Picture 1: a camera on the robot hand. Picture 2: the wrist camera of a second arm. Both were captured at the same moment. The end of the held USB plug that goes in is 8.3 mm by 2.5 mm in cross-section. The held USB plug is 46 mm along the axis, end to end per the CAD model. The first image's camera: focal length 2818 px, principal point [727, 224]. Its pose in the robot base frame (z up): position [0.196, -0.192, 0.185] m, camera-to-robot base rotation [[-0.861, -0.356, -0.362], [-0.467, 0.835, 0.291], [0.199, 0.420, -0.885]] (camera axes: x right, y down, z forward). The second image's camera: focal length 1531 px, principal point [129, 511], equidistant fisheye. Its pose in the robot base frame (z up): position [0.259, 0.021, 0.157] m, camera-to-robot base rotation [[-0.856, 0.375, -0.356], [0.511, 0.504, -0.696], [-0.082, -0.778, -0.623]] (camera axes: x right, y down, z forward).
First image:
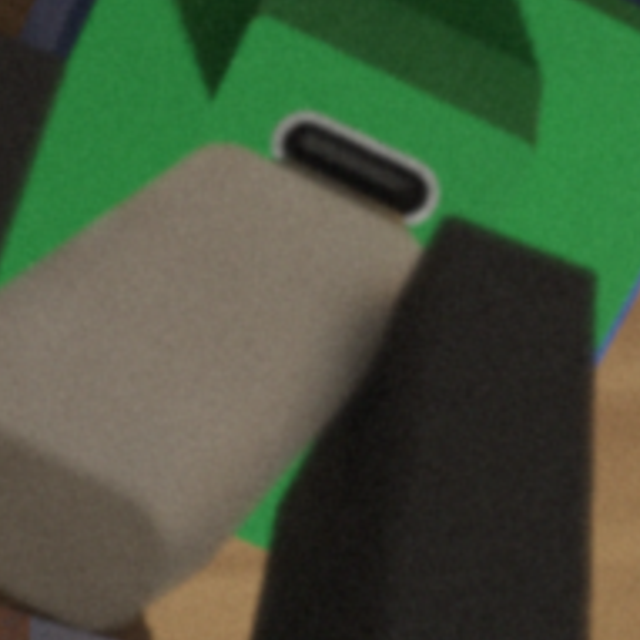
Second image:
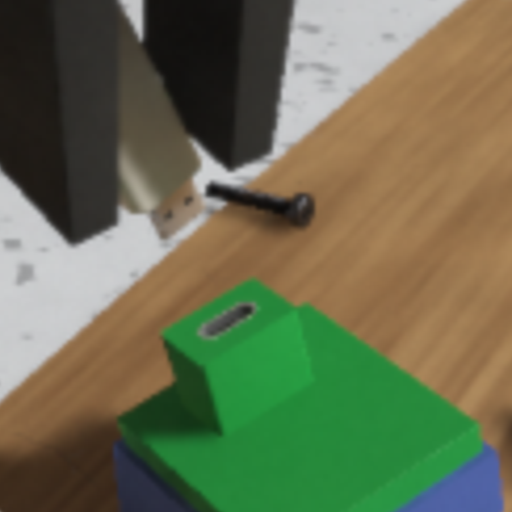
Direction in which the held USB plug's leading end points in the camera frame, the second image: [0.41, 0.61, 0.68]
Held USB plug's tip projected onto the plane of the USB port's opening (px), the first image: [366, 106]
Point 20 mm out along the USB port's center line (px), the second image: [197, 208]
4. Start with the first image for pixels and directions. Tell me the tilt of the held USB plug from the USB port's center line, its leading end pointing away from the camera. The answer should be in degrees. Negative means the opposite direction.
4.0
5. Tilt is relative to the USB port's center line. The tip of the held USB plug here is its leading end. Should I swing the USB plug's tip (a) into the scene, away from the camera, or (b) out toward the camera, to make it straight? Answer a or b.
b
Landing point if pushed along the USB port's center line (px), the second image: [208, 313]
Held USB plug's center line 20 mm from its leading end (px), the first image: [223, 310]
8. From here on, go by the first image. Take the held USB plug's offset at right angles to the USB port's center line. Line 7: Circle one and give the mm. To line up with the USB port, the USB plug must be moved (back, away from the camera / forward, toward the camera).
Back, away from the camera, 4 mm
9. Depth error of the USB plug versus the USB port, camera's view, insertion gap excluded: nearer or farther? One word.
nearer
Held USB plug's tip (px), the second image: [183, 222]
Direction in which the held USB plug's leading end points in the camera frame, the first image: [0.11, -0.23, 0.97]
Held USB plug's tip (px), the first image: [335, 207]
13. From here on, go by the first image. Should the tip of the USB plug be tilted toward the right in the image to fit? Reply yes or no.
no
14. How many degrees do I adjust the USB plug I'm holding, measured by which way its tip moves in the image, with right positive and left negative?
-9.3°
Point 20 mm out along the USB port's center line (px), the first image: [315, 300]
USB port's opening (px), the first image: [355, 169]
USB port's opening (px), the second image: [227, 320]
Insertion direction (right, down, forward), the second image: [0.25, 0.69, 0.68]
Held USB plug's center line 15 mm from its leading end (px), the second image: [139, 142]
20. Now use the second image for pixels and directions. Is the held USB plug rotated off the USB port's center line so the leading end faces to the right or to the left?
Right
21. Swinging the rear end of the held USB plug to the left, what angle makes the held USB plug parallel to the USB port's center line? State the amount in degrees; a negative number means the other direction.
-9.9
